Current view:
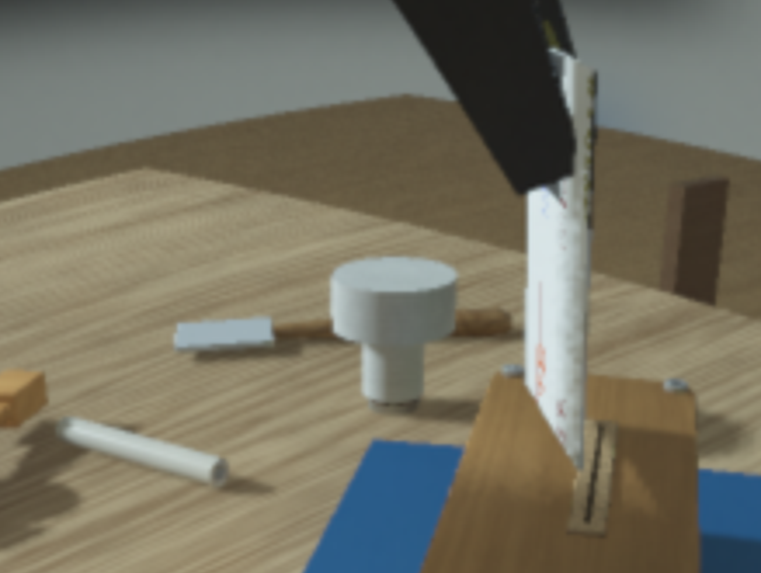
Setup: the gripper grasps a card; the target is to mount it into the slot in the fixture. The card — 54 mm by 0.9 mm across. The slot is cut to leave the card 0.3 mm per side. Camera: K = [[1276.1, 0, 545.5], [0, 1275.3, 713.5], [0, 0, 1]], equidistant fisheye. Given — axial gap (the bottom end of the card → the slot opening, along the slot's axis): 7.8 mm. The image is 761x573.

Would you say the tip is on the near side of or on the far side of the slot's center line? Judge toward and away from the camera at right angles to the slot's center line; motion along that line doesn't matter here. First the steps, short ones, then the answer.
Tip at (552, 424), slot at (595, 469)
Gap along the axis ≈ 7.8 mm
Pushed straight in, it lands at (550, 454)
Its miss has a component of 12.1 px to the far side
Scale that way ≈ 1.78 px/mm
Offset = 12.1 / 1.78 = 6.8 mm
So: Far side
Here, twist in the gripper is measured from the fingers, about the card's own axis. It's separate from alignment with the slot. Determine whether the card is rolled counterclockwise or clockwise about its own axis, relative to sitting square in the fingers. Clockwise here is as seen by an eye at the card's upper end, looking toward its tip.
Counterclockwise
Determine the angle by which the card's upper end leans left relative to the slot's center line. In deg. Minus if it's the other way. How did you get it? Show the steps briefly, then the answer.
Tip at (552, 424)
50 mm back along its center line: (557, 215)
If it were straight, that would be at (565, 215)
The difference has a component of 8.1 px left
At about 4.64 px/mm, that's 8.1 / 4.64 = 1.7 mm
Its upper end leans asin(1.7 / 50) = 2° that way, so its tip points right
So: 2
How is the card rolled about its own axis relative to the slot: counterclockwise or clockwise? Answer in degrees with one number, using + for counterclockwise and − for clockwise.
18
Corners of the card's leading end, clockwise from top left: (526, 384), (530, 384), (581, 470), (577, 470)
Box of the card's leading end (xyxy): [526, 384, 581, 470]
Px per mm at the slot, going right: 4.4
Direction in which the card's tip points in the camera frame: [-0.02, 0.81, 0.59]
